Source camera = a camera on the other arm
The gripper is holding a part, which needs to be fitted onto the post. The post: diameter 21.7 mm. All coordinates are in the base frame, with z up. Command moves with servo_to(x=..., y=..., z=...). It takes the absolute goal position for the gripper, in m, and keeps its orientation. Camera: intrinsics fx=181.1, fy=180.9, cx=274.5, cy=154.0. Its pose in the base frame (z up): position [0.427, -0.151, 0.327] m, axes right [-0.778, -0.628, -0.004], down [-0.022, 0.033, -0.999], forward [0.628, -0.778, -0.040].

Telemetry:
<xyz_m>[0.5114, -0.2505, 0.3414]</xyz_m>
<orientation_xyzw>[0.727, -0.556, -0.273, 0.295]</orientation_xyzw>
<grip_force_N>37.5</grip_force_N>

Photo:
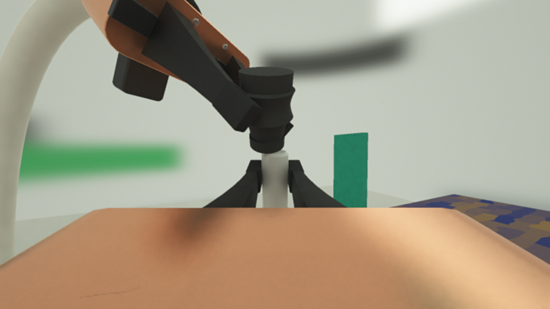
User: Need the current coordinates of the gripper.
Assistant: [0.5114, -0.2505, 0.3414]

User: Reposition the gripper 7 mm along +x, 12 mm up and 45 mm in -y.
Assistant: servo_to(x=0.5184, y=-0.2955, z=0.3534)
